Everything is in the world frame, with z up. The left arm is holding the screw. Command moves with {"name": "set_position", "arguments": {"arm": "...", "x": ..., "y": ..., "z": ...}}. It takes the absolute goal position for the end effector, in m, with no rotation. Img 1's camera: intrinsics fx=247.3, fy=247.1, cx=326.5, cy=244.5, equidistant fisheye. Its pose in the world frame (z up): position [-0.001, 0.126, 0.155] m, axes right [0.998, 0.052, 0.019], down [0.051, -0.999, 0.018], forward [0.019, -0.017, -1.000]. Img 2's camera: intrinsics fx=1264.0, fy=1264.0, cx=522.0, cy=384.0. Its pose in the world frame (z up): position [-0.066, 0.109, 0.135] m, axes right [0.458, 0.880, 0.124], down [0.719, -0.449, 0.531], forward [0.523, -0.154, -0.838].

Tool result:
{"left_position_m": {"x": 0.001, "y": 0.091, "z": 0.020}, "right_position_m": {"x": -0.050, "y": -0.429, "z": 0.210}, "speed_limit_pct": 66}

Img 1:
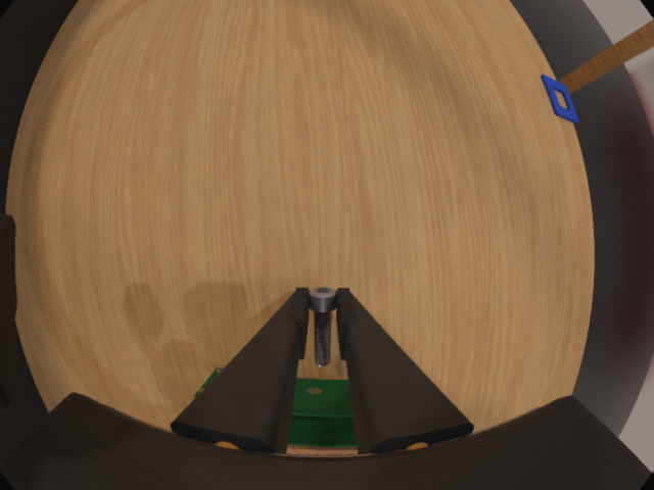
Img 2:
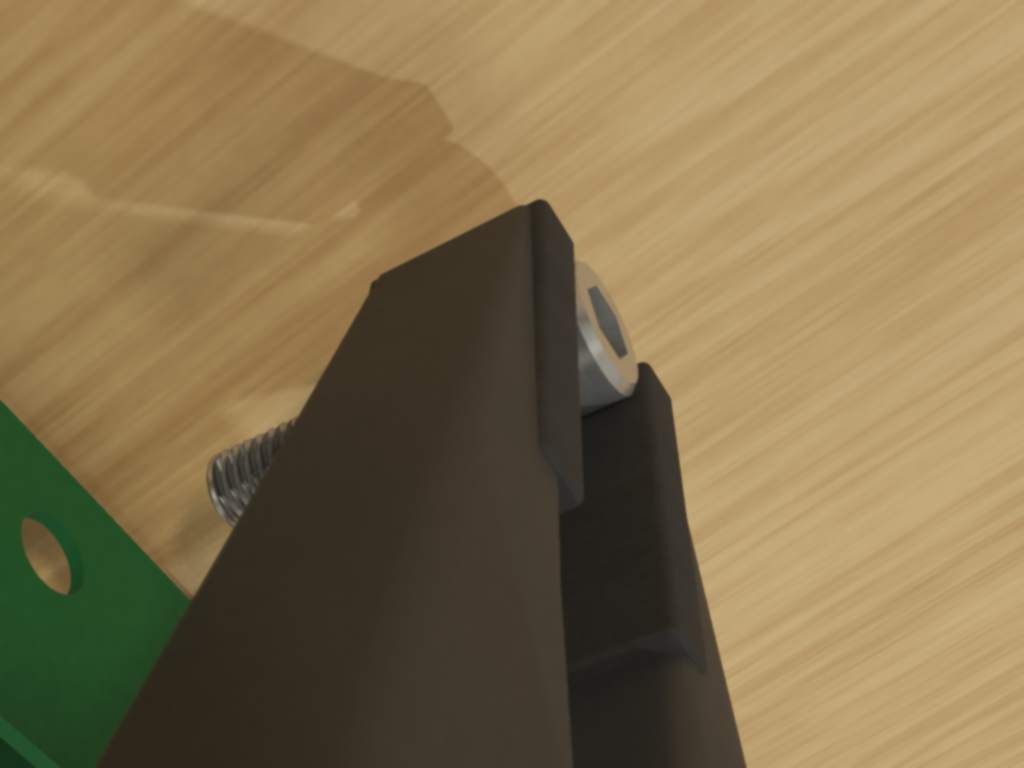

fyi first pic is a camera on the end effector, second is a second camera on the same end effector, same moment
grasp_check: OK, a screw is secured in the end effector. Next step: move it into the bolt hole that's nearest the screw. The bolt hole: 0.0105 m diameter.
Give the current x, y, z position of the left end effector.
{"x": 0.001, "y": 0.091, "z": 0.020}

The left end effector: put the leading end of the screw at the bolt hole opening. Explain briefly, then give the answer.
Now at {"x": 0.001, "y": 0.091, "z": 0.020}
Move by {"x": -0.004, "y": -0.022, "z": 0.000}
x: 0.001 - 0.004 = -0.003
y: 0.091 - 0.022 = 0.069
z: 0.020 + 0.000 = 0.020
So: {"name": "set_position", "arguments": {"arm": "left", "x": -0.003, "y": 0.069, "z": 0.020}}
